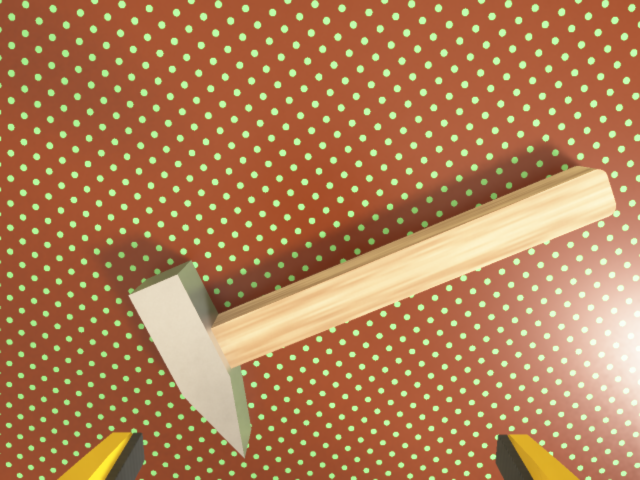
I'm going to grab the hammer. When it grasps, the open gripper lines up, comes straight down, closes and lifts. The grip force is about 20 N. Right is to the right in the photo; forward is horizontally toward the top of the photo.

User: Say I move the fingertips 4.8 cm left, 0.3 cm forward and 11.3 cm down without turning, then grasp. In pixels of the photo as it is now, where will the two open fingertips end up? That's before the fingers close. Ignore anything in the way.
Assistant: (123, 290) and (312, 290)

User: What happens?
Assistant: A finger hits the hammer on the way in.

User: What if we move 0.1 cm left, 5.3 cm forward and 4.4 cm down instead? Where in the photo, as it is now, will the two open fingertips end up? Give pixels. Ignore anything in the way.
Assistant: (177, 209) and (459, 211)

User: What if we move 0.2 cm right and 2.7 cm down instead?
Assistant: (181, 391) and (473, 392)
